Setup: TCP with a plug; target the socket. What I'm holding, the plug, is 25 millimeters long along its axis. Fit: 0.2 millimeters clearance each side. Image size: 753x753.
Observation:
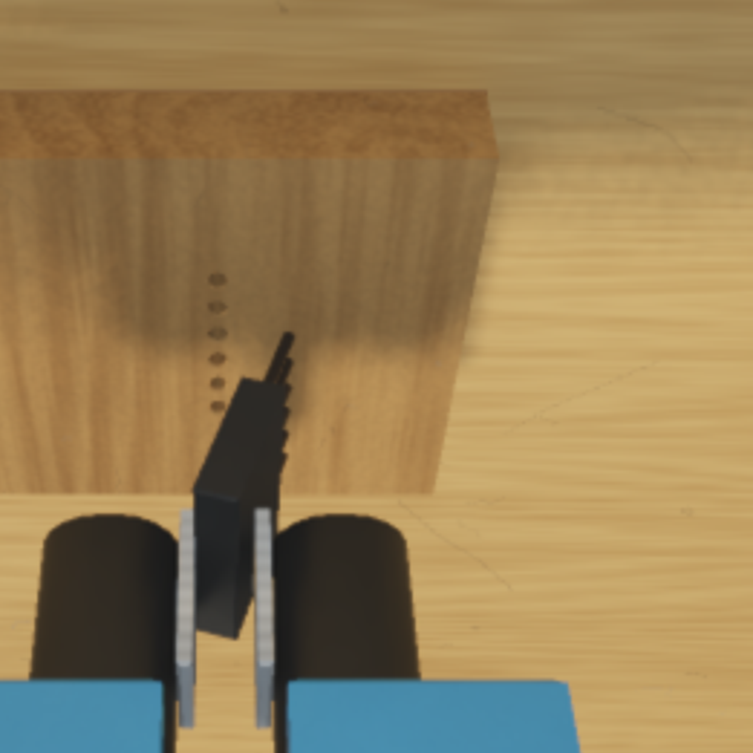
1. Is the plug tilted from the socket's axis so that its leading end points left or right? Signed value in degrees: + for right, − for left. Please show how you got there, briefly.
Leading end at [285, 398]
20 mm back along its center line: [230, 534]
If it were straight, that would be at [290, 543]
The difference has a component of 60.2 px left
At about 10.09 px/mm, that's 60.2 / 10.09 = 6.0 mm
Its tail end leans asin(6.0 / 20) = 17° that way, so its leading end points right
Answer: +17
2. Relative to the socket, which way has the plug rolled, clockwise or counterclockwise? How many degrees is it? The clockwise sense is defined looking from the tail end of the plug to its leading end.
0°
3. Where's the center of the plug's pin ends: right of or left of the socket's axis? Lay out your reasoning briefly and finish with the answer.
Leading end at [285, 398], socket at [217, 347]
Gap along the axis ≈ 1.4 mm
Pushed straight in, it lands at [285, 389]
Its miss has a component of 66.5 px right
Scale that way ≈ 9.38 px/mm
Offset = 66.5 / 9.38 = 7.1 mm
Answer: right
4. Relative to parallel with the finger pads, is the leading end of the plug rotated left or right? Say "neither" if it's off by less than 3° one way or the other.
right
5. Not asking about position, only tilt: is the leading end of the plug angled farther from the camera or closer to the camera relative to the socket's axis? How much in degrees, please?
farther, 1°
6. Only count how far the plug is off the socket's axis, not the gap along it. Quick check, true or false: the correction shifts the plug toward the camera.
True
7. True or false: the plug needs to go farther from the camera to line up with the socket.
False
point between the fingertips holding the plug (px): [225, 544]
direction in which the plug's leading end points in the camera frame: [0.30, -0.77, 0.56]
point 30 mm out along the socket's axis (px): [216, 574]
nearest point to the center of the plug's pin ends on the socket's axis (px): [217, 357]
